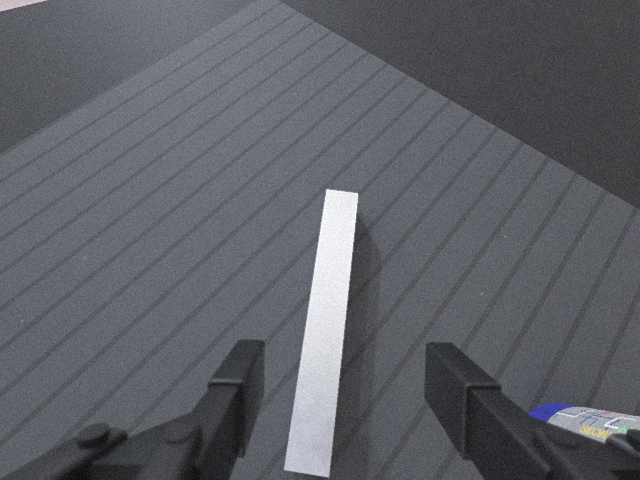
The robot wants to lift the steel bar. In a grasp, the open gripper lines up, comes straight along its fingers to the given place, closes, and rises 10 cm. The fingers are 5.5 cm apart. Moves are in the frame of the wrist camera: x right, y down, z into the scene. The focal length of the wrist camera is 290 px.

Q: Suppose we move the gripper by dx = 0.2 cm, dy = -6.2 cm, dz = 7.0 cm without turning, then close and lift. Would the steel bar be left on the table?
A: Yes.

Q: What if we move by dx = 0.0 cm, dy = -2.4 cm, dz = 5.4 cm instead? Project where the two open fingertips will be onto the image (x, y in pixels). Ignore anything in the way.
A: [285, 278] and [388, 280]

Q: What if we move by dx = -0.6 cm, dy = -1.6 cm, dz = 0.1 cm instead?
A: [247, 321] and [405, 323]

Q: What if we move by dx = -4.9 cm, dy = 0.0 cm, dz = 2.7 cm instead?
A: [165, 341] and [291, 342]

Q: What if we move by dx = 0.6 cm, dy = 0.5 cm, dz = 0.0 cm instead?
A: [283, 382] and [443, 384]

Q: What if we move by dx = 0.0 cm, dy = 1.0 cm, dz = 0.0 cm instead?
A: [264, 397] and [424, 399]
